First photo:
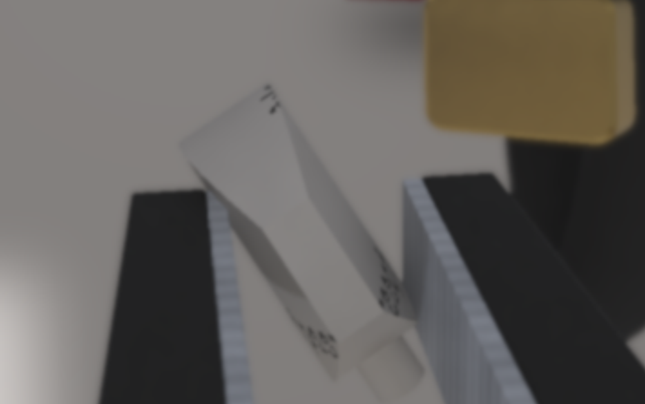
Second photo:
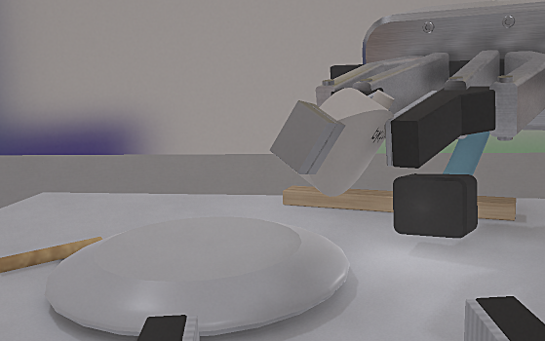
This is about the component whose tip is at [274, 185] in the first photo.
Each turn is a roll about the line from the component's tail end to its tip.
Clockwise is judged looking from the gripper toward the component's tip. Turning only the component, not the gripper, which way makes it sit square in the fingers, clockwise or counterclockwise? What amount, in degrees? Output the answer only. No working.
Clockwise, 31°
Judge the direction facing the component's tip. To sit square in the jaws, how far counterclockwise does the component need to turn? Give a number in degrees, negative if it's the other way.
+31
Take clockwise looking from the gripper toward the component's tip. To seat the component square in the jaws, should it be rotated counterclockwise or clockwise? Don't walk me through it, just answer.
Clockwise
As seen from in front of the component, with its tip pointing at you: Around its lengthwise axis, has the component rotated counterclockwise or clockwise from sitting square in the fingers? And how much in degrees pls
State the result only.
Clockwise, 31°
